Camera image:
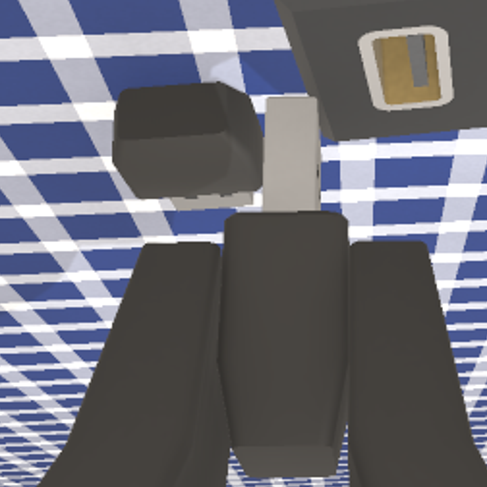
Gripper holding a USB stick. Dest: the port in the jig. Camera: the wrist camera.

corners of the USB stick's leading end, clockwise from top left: (265, 95), (317, 95), (321, 154), (274, 154)
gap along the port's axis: 2 mm
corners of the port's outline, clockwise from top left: (370, 38), (433, 32), (441, 100), (385, 105)
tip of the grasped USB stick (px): (295, 126)
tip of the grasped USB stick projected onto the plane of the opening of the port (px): (294, 107)
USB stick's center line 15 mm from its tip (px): (291, 282)
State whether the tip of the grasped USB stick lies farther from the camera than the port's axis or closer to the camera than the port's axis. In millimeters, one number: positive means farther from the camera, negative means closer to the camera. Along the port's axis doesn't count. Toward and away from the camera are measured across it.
6
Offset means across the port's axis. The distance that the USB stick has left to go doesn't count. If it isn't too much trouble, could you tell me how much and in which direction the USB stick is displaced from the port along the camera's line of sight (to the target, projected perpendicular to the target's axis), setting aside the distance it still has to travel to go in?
6 mm away from the camera
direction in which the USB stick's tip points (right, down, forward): [-0.01, -0.89, 0.45]
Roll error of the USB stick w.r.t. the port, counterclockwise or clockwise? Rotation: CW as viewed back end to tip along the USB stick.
clockwise
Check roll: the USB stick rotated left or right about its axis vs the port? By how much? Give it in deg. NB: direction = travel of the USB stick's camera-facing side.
7 degrees right
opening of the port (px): (408, 71)
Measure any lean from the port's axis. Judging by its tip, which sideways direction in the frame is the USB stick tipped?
Right
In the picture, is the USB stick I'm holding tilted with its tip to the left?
No
